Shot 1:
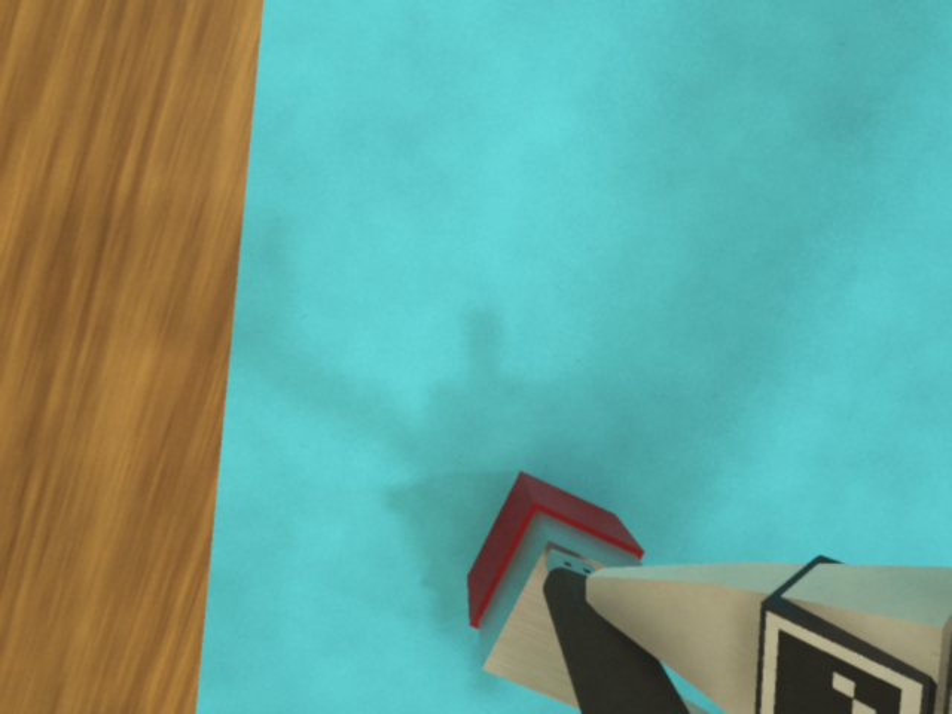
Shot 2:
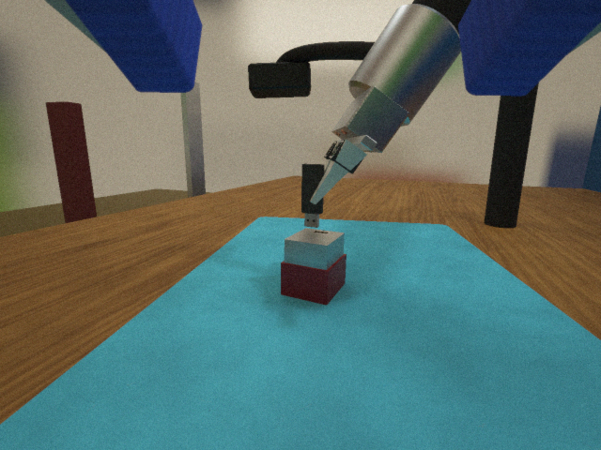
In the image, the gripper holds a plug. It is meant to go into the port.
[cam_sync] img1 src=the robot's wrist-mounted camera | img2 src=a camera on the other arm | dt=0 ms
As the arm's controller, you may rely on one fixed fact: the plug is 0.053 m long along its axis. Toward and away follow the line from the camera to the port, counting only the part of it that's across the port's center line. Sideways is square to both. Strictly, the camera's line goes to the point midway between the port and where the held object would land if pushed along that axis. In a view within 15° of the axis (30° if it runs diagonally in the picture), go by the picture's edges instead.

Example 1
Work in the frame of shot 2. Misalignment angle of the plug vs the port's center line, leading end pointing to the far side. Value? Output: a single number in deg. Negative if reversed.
0
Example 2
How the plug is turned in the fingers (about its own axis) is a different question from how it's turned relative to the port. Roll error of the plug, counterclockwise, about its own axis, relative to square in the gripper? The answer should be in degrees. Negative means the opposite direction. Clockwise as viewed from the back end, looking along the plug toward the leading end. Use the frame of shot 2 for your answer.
-23
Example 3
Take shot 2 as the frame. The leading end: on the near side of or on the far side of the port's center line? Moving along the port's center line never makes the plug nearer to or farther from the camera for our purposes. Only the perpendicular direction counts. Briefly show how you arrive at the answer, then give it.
Shot 2: leading end at (311, 226), port at (321, 232)
Shot 1: leading end at (568, 563), port at (592, 590)
Let g be the gap along the axis, d the offset away from shot 2's camera, and s the offset to the right in shot 2
s ≈ -8.0 mm
In shot 2 it looks 4.7 mm out along the axis: 0.97 g + 0.26 d = 4.7
In shot 1 it looks -7.9 mm out along the axis: 0.58 g - 0.7 d + 0.4 s = -7.9
Solving: g = 2.5 mm, d = 8.8 mm
So: Far side
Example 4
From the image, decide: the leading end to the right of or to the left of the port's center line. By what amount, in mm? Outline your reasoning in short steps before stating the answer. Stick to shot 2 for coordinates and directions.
Leading end at (311, 226), port at (321, 232)
Gap along the axis ≈ 2.5 mm
Pushed straight in, it lands at (311, 229)
Its miss has a component of 9.4 px left
Scale that way ≈ 1.18 px/mm
Offset = 9.4 / 1.18 = 8.0 mm
So: Left, 8.0 mm
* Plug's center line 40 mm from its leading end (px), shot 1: (623, 687)
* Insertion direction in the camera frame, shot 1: [-0.05, -0.10, 0.99]
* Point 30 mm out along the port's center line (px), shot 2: (322, 196)
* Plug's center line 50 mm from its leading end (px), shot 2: (313, 167)
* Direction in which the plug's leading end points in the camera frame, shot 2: [-0.01, 0.97, 0.24]
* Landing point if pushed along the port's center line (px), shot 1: (565, 558)
